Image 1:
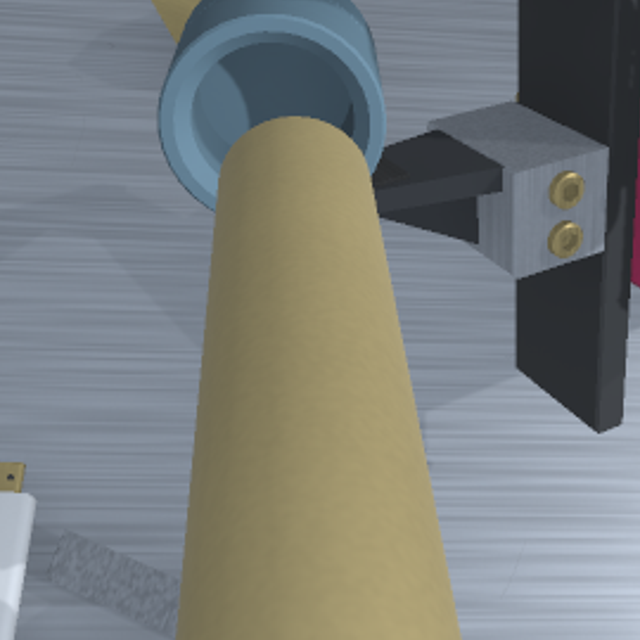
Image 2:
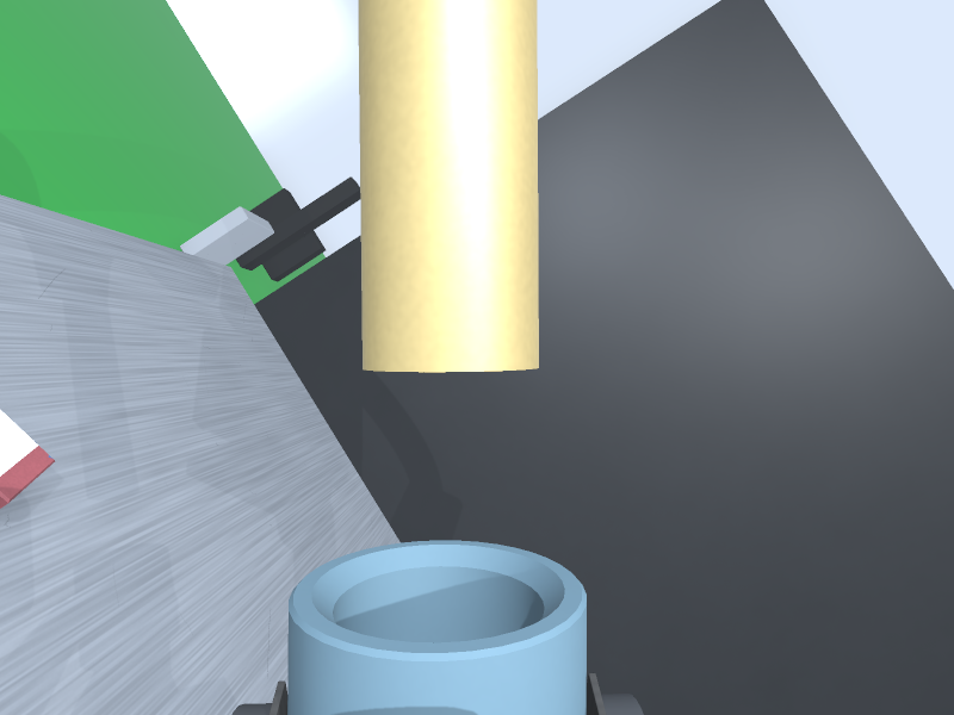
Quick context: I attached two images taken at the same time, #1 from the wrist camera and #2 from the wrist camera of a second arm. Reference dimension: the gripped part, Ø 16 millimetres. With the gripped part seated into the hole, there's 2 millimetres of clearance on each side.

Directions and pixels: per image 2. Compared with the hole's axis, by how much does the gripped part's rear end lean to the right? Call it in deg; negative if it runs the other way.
-1
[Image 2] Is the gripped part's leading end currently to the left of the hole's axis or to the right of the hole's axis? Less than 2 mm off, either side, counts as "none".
none
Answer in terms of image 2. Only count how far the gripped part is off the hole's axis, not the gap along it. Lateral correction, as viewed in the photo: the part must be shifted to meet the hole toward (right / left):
Left
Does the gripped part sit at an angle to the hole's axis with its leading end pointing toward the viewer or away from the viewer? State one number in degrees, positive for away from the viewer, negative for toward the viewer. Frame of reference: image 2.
2
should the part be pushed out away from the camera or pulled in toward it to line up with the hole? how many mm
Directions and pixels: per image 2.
pushed out away from the camera, 3.1 mm
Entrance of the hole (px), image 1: [272, 126]
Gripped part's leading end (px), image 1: [294, 187]
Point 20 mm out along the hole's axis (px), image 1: [266, 194]
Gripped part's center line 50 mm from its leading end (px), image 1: [311, 504]
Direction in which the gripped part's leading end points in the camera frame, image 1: [-0.10, -0.44, 0.89]
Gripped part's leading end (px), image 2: [451, 368]
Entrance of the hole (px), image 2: [439, 582]
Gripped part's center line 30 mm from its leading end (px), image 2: [448, 37]
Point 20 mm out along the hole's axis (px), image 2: [440, 376]
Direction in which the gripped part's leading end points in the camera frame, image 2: [0.01, 1.00, 0.02]
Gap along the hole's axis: 20.8 mm
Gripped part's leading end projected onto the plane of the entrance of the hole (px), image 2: [450, 595]
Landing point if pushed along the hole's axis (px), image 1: [297, 117]
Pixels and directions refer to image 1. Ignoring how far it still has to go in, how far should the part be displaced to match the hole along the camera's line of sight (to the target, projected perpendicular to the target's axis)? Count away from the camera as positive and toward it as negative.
+1.4 mm
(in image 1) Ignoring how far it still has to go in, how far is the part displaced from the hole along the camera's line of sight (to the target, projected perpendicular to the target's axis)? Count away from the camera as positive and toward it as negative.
-1.4 mm
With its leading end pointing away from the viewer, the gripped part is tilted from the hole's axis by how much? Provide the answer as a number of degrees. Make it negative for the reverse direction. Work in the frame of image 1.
-1
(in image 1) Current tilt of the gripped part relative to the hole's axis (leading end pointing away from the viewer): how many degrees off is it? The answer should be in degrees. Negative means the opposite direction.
-1
